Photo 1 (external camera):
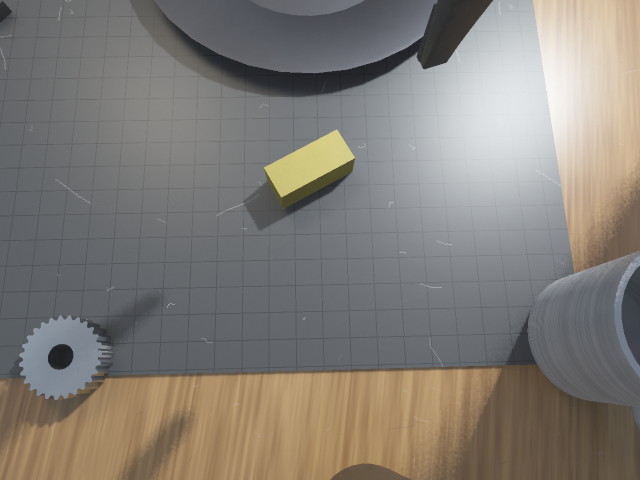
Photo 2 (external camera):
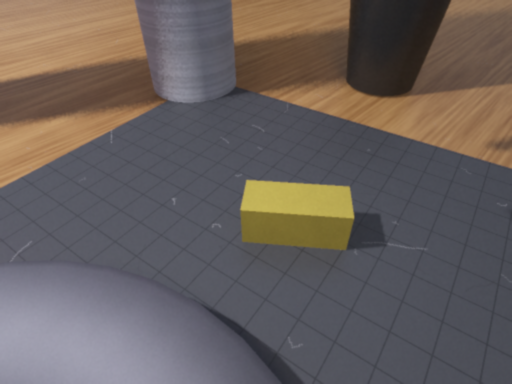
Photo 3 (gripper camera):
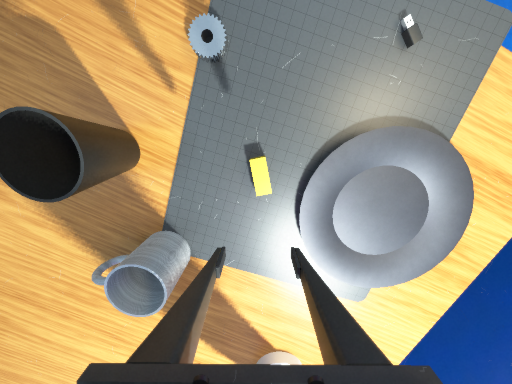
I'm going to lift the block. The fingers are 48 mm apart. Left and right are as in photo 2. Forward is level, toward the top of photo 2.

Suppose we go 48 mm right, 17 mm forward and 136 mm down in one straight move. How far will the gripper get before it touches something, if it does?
About 139 mm
